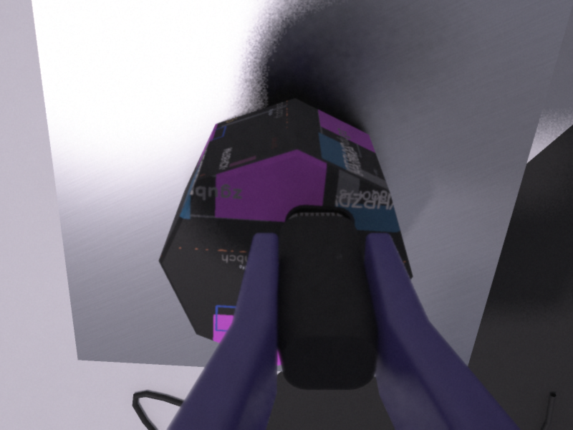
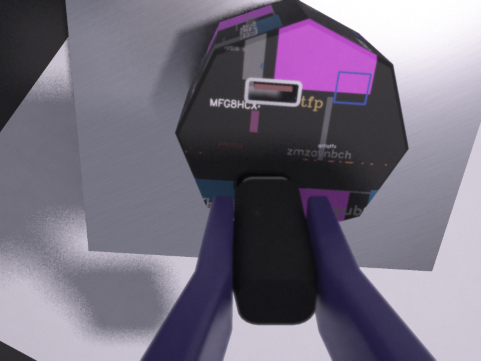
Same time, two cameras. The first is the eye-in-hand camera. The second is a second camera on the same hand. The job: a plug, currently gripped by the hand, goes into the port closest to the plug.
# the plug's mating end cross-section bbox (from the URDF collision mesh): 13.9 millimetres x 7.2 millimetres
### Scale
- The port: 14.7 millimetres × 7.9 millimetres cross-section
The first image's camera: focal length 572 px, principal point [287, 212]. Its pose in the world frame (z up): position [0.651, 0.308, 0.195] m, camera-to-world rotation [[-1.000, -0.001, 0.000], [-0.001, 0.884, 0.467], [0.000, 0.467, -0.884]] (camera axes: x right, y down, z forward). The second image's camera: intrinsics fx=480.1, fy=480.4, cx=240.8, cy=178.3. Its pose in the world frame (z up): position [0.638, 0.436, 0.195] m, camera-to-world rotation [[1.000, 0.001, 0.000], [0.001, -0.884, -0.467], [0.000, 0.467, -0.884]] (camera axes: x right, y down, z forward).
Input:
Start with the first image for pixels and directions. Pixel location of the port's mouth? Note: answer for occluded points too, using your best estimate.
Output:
[319, 223]

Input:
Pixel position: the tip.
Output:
[316, 226]

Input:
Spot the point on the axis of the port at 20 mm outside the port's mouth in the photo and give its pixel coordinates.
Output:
[324, 272]

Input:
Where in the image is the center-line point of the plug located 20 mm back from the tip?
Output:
[321, 274]

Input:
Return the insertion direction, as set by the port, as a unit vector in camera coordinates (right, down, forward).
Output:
[0.00, -0.47, 0.88]

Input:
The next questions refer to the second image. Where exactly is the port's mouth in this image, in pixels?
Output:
[262, 186]

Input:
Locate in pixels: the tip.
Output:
[265, 188]

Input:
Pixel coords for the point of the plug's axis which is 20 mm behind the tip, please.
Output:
[269, 228]

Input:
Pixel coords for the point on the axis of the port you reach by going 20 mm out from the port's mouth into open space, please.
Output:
[266, 226]

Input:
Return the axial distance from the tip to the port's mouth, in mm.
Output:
1.1

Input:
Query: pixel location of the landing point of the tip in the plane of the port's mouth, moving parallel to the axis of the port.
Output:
[265, 186]

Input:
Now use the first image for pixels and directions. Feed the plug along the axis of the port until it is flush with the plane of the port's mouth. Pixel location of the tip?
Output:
[316, 223]

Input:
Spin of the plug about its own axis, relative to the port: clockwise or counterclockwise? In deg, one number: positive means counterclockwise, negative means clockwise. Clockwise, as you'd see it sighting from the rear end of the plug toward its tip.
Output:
4.2

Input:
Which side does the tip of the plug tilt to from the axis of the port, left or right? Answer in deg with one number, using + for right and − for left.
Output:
0.0

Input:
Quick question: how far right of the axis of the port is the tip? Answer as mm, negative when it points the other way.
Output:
-0.8

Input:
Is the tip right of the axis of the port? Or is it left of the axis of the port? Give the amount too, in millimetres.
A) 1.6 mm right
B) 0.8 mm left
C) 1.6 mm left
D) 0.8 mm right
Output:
B
